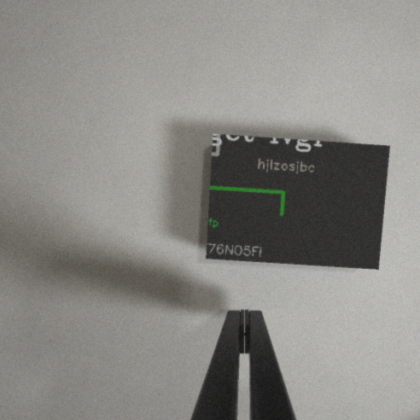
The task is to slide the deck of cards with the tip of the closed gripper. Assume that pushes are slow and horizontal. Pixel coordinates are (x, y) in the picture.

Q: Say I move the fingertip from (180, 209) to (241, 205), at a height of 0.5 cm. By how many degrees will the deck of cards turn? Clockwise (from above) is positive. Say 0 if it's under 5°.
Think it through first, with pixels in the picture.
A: In the picture, it goes mostly right.
The center of mass is at (293, 202).
The push's line passes through the center of mass.
Pushing right, through the center of mass, slides it with almost no turn.
Answer: 0
